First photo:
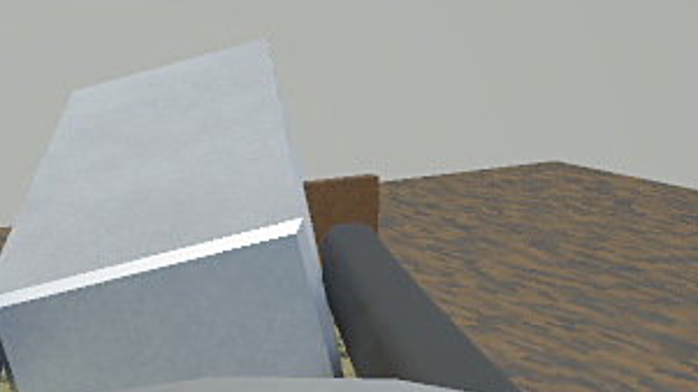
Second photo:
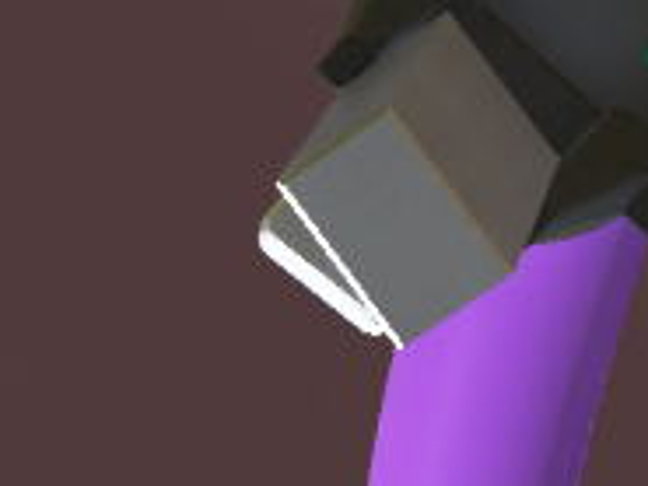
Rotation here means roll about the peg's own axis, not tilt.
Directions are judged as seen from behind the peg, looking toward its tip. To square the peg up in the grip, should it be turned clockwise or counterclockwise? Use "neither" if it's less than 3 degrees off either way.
Clockwise

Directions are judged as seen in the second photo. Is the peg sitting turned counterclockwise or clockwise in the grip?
Clockwise
